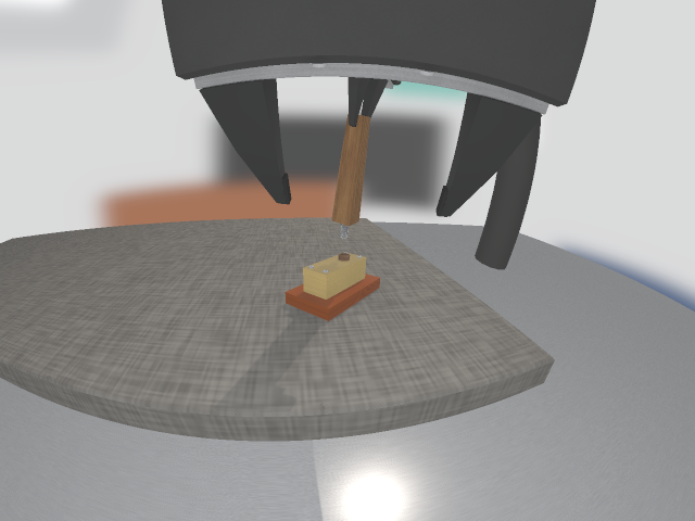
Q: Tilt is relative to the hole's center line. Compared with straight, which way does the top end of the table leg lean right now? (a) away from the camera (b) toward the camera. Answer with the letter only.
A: b
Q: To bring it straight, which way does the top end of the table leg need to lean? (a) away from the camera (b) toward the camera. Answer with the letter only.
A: a
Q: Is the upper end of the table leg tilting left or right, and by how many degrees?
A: Right, 4.8 degrees
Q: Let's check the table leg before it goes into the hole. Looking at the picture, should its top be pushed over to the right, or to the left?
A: Left
